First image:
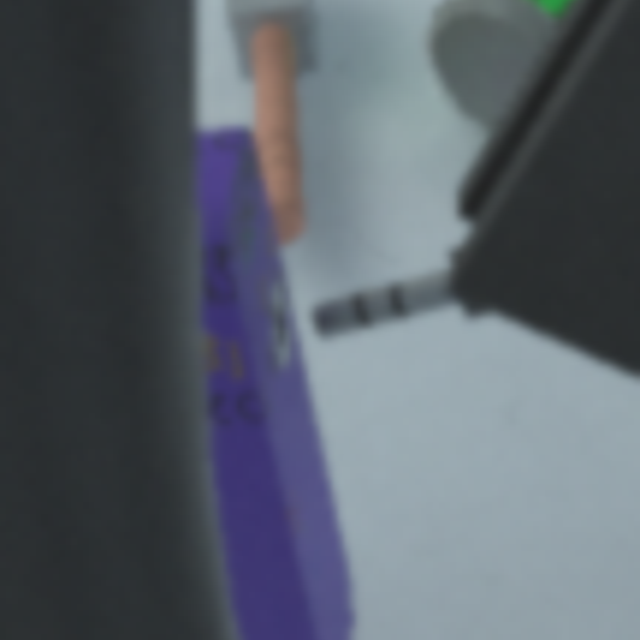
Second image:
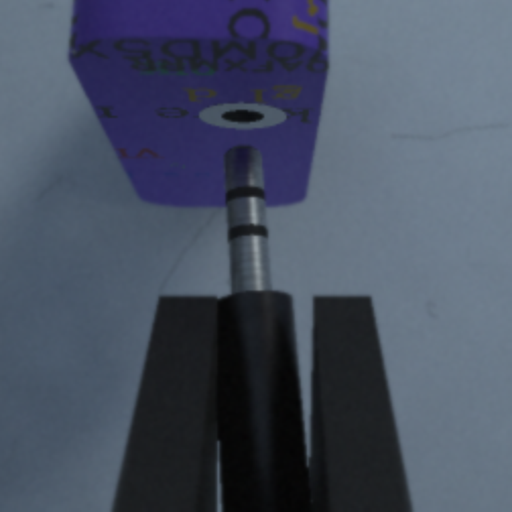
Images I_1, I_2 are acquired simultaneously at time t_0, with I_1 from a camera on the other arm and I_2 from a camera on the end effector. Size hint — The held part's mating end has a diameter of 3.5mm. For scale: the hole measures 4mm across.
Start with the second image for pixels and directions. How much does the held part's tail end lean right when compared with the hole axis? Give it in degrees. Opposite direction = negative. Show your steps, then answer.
Tip at (241, 150)
20 mm back along its center line: (257, 375)
If it were straight, that would be at (236, 381)
The difference has a component of 20.1 px right
At about 12.08 px/mm, that's 20.1 / 12.08 = 1.7 mm
Its tail end leans asin(1.7 / 20) = 5° that way, so its tip points left
=> 5

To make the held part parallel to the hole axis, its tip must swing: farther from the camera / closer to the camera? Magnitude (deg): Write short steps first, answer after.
If it were straight, the held part would be seen about 75° from end-on
It's seen about 66° from end-on
Its tail end leans 75 - 66 = 9° closer to the camera, so its tip points farther from the camera
=> Closer, 9°

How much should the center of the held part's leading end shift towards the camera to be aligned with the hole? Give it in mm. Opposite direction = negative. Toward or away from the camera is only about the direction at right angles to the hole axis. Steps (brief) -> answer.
The second image: tip at (241, 150), hole at (242, 115)
The first image: tip at (315, 323), hole at (280, 325)
Let g be the gap along the axis, d the offset away from the second image's camera, and s the offset to the right in the second image
s ≈ 0.0 mm
In the second image it looks 3.2 mm out along the axis: 0.96 g + 0.29 d = 3.2
In the first image it looks 0.0 mm across the axis (down is positive): 0.84 d - 0.55 s = 0.0
Solving: g = 3.3 mm, d = 0.0 mm
=> 0.0
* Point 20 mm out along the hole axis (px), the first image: (492, 308)
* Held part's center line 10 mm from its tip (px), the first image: (418, 295)
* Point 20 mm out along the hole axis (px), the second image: (237, 340)
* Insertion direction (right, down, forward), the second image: [-0.01, -0.93, 0.38]
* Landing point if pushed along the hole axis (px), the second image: (242, 115)
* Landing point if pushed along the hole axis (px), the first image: (280, 325)
